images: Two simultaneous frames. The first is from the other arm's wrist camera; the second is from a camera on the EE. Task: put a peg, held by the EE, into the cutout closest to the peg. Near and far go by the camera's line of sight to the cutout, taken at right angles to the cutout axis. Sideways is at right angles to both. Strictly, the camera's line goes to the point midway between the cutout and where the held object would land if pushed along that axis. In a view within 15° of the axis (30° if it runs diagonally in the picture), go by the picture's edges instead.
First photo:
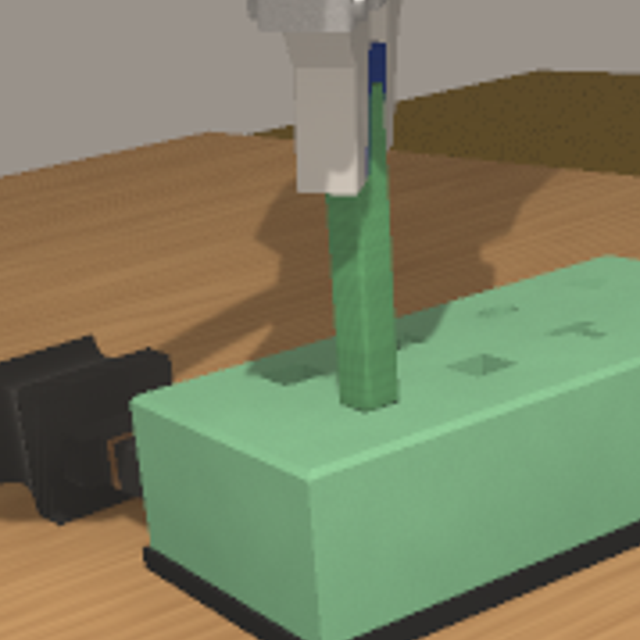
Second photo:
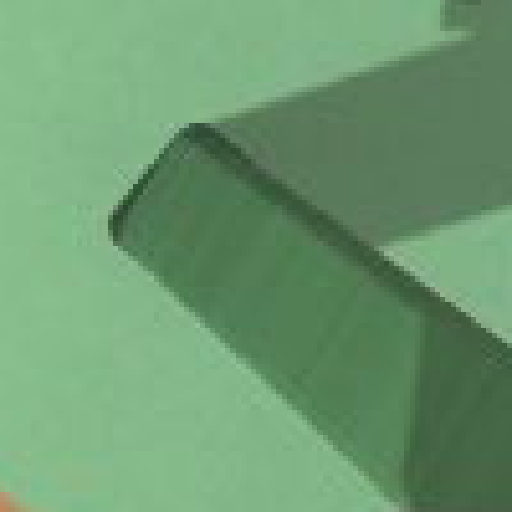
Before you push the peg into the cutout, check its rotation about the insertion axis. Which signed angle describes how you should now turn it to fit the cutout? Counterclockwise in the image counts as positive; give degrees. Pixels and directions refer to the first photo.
-9°
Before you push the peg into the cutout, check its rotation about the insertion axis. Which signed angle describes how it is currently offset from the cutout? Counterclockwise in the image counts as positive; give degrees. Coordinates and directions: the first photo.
+9°
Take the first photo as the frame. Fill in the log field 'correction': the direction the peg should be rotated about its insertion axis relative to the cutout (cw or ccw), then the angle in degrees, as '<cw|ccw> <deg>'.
cw 9
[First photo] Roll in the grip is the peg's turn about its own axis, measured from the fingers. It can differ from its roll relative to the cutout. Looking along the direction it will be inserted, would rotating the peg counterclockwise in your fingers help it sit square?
Yes
